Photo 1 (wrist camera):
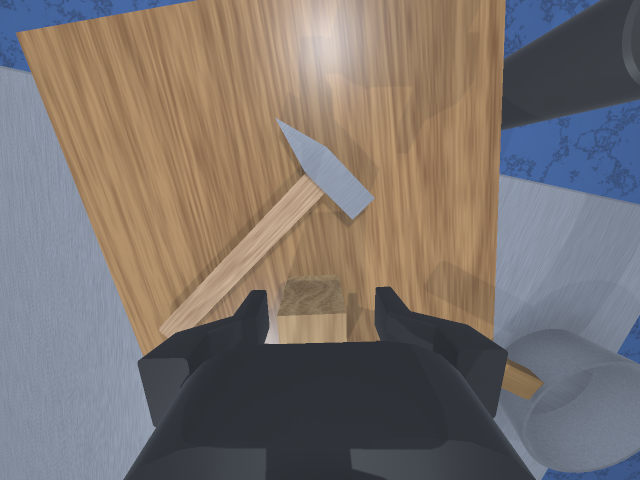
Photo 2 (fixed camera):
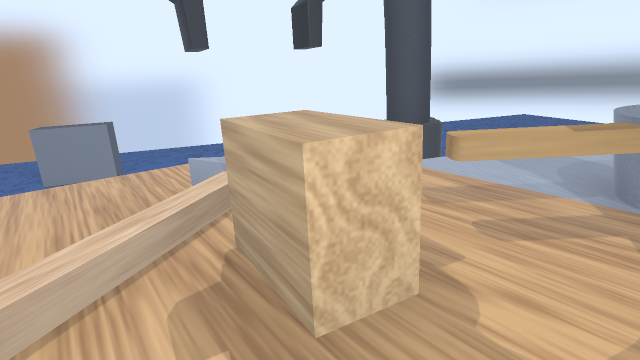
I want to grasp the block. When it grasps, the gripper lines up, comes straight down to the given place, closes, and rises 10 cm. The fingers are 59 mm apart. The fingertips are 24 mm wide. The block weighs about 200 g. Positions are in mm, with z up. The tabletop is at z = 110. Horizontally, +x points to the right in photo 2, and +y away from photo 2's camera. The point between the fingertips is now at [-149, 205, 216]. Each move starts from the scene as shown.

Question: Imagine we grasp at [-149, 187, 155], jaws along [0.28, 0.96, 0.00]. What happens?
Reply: A finger hits the block on the way in.

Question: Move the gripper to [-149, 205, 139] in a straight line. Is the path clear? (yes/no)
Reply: yes

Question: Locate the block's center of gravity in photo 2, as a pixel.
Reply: [309, 197]

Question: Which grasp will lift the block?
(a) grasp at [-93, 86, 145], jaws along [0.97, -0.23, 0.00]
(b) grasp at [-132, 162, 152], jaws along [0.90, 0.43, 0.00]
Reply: (b)

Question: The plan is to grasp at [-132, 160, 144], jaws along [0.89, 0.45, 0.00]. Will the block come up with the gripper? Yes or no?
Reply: Yes

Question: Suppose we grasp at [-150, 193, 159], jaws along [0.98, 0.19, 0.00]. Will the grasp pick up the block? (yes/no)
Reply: no

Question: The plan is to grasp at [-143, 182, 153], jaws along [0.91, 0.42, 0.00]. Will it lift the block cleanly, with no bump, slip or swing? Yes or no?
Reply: Yes

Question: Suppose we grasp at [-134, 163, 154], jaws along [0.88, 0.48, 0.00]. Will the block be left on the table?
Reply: No.

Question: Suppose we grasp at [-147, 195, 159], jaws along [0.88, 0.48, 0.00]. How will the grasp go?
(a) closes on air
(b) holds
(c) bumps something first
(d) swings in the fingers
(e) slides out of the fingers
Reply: a

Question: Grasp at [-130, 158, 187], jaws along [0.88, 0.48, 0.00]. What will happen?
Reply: The fingers miss it, and close on air.

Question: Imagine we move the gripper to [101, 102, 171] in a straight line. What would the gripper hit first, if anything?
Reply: Nothing
